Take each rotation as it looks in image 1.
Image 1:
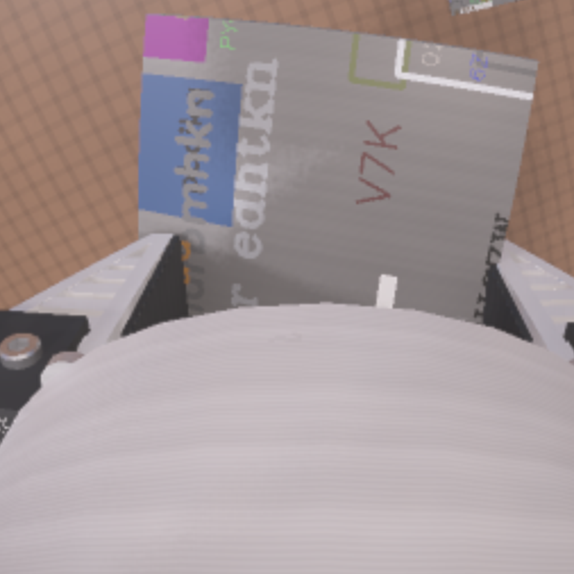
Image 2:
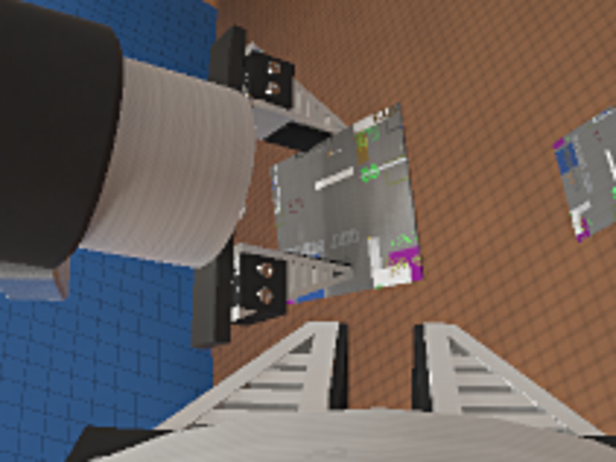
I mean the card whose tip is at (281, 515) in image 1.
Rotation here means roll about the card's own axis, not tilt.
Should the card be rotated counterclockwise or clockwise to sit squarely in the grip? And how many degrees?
Counterclockwise, 12°
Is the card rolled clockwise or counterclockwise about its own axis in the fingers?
Clockwise
